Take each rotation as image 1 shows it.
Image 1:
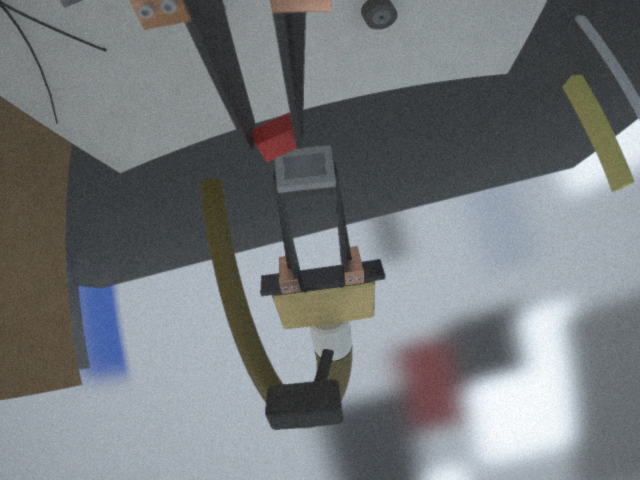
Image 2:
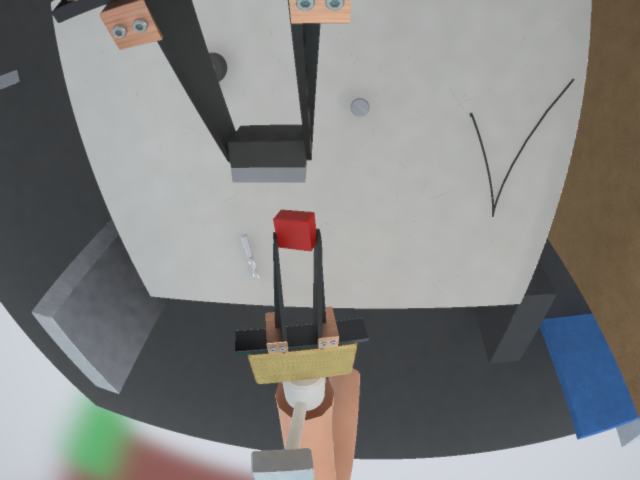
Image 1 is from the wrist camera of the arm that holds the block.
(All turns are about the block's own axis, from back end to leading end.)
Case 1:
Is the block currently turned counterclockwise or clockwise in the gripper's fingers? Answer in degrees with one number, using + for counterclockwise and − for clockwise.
+26

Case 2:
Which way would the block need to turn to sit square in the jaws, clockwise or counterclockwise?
clockwise
